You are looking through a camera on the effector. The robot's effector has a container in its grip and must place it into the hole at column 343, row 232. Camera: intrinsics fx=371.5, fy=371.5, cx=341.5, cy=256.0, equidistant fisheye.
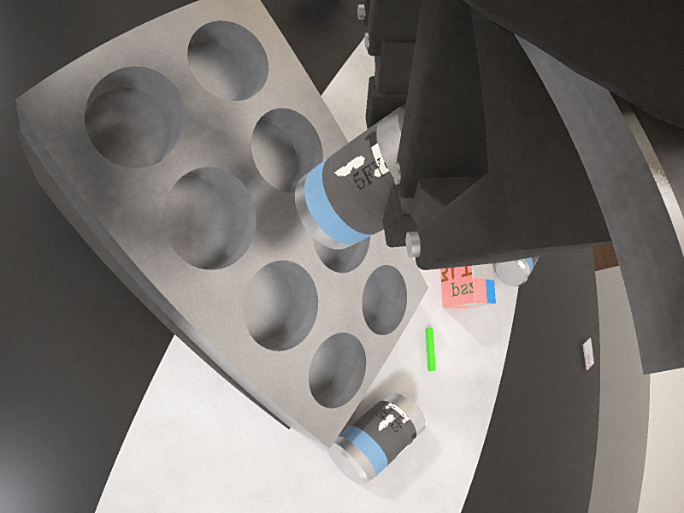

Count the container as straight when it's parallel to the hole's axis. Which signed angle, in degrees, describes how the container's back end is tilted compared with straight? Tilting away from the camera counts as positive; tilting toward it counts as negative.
+4°
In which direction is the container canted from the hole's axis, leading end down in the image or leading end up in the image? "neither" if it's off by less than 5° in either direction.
down
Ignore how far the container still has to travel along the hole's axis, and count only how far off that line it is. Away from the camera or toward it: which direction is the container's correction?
Away from the camera.
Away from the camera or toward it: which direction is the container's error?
Toward the camera.
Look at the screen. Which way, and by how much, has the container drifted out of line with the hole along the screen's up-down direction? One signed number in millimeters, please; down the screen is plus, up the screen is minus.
-8 mm
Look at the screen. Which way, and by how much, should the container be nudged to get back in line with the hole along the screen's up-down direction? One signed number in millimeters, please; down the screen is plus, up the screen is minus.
+8 mm
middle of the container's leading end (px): (324,212)
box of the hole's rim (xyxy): [312, 193, 370, 272]
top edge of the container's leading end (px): (313,180)
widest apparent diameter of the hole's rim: 80 px
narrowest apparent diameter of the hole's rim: 58 px
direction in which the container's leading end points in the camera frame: [-0.68, 0.32, 0.66]
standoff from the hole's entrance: 14 mm
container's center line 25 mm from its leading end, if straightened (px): (380,204)
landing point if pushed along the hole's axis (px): (300,215)
